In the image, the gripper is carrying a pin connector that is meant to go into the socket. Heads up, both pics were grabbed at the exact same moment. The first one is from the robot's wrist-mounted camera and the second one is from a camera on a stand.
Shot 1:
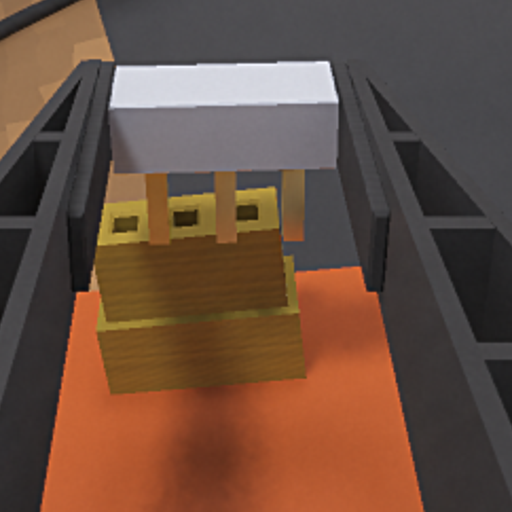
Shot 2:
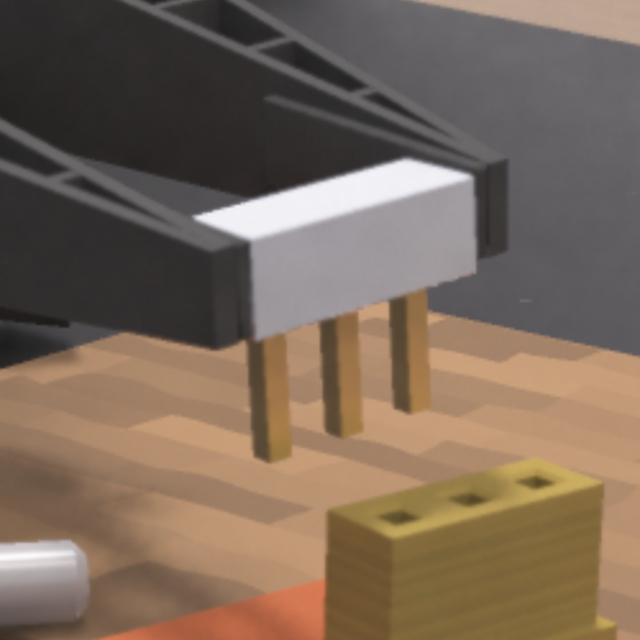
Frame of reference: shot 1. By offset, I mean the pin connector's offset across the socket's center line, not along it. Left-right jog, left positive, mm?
7.2 mm

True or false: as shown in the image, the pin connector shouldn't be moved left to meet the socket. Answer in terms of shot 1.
False

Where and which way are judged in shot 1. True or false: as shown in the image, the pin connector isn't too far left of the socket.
True

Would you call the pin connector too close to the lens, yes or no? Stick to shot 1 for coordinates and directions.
Yes

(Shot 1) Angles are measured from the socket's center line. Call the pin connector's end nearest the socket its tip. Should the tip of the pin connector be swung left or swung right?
It should be swung right.

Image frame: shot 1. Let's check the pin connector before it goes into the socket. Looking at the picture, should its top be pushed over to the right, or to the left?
Left
